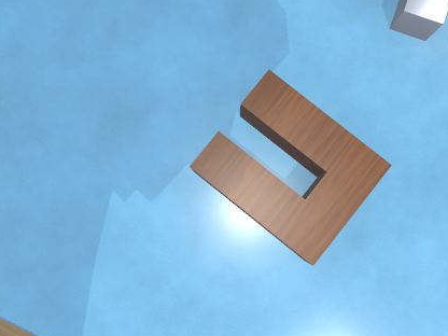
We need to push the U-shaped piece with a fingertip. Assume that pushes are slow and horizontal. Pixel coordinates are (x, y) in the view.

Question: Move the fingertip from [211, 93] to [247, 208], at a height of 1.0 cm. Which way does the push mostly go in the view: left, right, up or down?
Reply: down

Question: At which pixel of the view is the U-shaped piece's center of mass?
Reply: [291, 172]

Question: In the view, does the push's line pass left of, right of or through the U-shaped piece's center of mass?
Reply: Left of it

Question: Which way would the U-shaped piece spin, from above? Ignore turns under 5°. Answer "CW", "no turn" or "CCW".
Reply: CCW
